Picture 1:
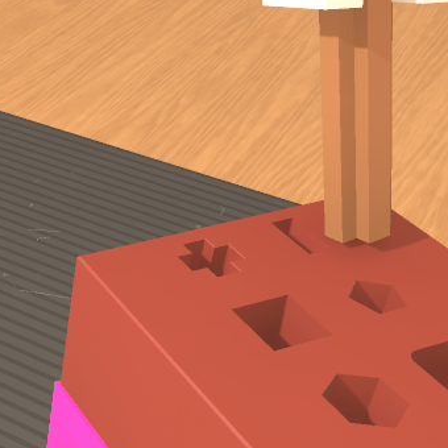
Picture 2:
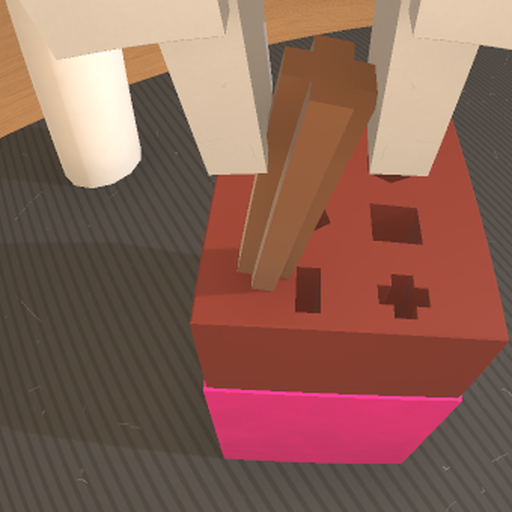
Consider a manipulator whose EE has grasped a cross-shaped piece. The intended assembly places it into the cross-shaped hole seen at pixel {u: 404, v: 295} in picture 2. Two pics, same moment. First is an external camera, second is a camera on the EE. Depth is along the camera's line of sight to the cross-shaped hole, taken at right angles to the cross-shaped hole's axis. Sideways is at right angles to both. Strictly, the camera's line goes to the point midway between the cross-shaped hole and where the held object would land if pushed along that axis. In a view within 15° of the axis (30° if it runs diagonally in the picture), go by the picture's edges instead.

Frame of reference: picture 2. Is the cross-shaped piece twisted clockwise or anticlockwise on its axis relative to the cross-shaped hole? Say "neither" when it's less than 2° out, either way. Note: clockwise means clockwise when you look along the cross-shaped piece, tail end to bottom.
neither
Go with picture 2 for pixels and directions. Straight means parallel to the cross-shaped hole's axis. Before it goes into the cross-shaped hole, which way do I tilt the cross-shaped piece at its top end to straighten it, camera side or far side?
Far side
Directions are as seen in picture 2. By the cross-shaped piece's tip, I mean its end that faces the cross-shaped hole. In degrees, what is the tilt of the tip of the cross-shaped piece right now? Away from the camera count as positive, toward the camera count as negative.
+12.3°
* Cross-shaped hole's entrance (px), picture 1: (211, 256)
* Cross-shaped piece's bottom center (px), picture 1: (358, 230)
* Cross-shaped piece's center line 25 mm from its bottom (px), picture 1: (357, 145)
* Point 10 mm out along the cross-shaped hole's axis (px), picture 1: (218, 226)
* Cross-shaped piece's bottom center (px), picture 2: (264, 265)
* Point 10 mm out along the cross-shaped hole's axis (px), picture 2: (412, 276)
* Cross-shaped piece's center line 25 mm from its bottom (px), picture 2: (277, 227)
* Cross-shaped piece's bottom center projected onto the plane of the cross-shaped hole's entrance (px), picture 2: (264, 270)
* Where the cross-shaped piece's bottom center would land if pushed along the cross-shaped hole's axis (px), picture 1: (355, 237)
